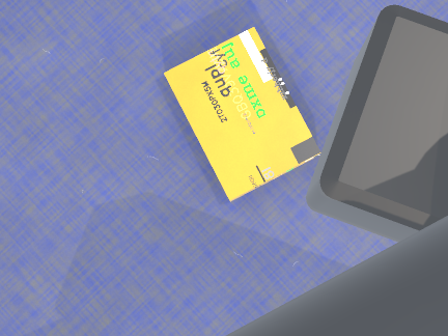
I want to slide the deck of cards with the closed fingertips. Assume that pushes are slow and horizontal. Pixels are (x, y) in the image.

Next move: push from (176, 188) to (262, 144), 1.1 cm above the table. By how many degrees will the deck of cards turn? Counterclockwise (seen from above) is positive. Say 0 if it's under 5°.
36
